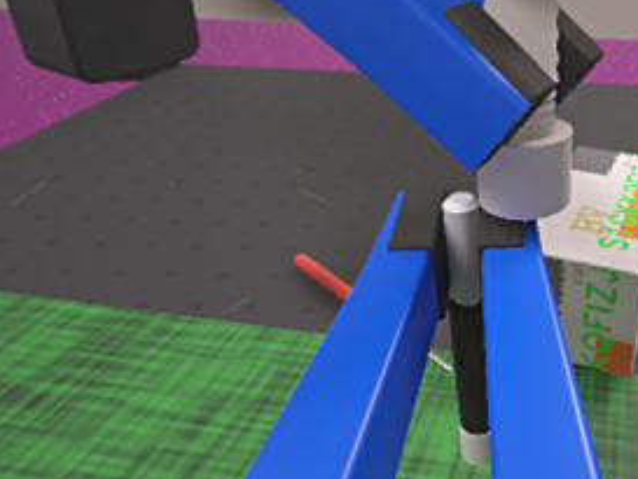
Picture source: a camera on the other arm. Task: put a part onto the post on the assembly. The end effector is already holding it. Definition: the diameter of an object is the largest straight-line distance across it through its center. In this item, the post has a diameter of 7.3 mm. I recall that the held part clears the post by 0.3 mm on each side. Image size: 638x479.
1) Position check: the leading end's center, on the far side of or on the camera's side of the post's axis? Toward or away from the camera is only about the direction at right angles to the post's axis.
camera's side

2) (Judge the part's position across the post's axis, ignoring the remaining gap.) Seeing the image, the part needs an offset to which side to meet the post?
The left

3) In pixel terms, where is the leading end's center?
(525, 199)

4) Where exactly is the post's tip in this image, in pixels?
(460, 197)

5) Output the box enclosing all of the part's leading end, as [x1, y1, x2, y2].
[479, 180, 570, 220]

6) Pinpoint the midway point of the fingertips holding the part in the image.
(543, 110)

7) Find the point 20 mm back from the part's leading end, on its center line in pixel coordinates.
(523, 100)

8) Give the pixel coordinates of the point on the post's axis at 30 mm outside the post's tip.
(448, 47)

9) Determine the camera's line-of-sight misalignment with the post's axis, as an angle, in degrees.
62.6°

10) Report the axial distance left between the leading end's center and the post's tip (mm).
0.4 mm

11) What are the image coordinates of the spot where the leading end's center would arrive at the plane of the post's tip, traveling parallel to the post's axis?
(525, 200)

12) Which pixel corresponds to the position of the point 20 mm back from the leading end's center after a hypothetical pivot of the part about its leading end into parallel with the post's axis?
(522, 101)
